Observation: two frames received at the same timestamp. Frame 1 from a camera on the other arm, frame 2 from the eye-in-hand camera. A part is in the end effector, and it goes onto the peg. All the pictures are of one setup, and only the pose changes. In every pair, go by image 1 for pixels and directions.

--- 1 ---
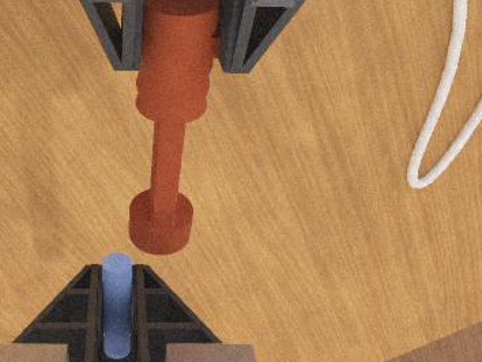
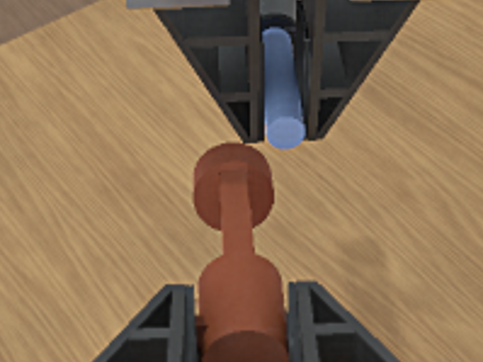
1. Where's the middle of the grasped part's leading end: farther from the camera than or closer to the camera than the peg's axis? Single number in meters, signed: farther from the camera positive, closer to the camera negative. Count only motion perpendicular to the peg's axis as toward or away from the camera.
0.007
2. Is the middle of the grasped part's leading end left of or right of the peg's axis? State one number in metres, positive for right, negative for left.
0.010
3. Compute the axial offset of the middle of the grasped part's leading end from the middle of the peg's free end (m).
0.004 m

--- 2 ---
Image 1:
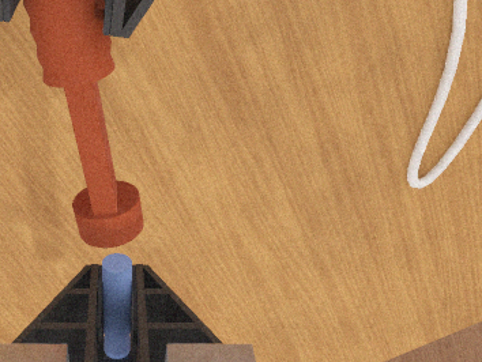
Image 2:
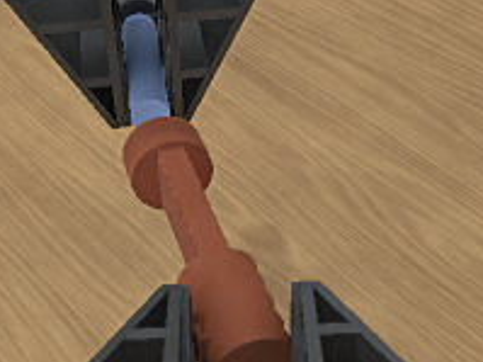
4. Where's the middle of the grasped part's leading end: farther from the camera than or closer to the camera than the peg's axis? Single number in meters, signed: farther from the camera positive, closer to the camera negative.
0.001
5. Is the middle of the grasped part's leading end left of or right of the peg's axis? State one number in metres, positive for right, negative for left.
-0.001
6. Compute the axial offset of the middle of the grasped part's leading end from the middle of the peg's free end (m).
0.010 m

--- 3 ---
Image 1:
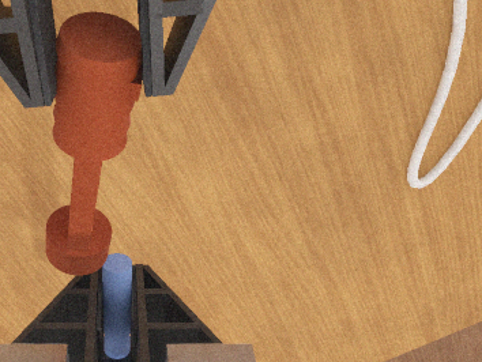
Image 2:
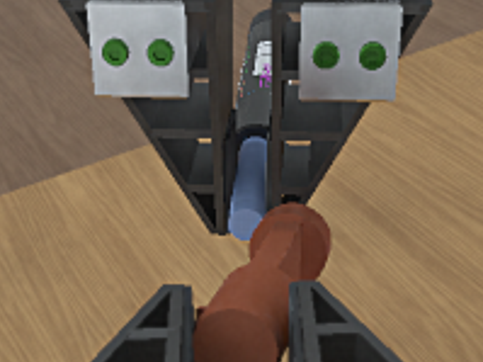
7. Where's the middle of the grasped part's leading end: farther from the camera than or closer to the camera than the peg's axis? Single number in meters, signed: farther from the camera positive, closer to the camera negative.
0.002
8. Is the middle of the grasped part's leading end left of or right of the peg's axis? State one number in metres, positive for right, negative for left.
-0.010
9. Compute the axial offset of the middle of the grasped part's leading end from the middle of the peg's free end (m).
0.003 m
